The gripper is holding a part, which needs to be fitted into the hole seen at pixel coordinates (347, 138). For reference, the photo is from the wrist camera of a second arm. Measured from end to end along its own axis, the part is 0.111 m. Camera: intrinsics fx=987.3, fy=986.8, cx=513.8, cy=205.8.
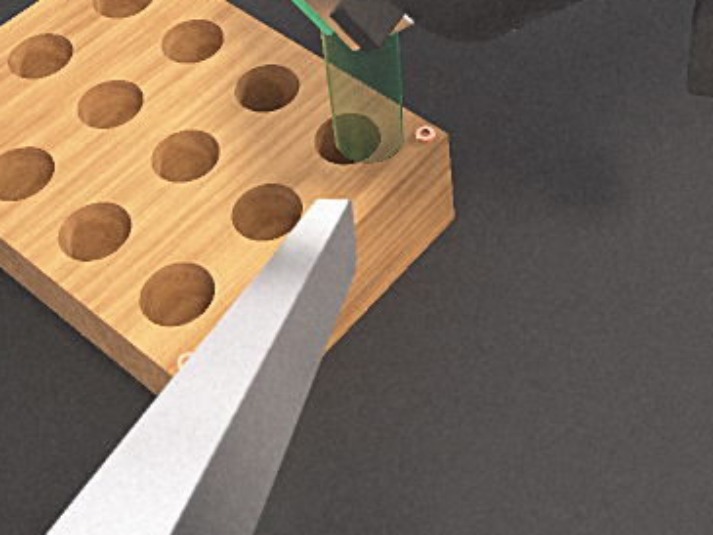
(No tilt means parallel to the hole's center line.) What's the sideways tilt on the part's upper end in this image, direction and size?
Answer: Right, 4°
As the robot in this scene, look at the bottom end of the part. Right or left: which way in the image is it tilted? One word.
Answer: left
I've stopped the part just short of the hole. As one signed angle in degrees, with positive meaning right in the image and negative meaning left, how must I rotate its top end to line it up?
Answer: -4°
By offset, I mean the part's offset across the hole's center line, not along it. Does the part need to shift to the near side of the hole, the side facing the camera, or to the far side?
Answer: far
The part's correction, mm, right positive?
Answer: -7.2 mm
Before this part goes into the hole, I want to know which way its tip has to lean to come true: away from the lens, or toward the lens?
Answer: Away from the lens
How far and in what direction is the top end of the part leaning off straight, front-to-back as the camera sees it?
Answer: 5° away from the camera
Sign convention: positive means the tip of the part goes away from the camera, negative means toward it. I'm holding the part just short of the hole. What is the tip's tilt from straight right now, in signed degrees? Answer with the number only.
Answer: -5
